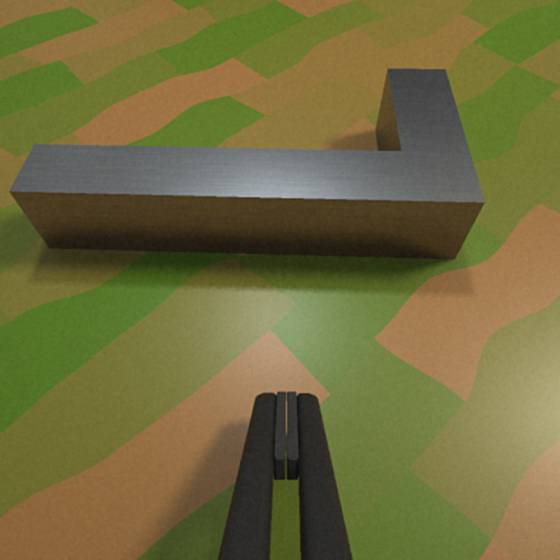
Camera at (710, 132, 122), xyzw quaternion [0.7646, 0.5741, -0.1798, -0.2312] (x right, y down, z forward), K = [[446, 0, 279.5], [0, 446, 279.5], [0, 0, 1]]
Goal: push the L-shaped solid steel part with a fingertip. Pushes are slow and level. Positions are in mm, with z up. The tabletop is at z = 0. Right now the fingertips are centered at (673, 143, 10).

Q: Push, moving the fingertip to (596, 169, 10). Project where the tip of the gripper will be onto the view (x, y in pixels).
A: (293, 179)

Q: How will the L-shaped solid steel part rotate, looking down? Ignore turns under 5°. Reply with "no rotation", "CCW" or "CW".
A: no rotation

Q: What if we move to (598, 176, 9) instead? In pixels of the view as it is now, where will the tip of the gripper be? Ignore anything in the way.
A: (315, 179)

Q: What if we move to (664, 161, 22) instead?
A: (343, 330)

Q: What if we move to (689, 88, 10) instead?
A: (65, 537)
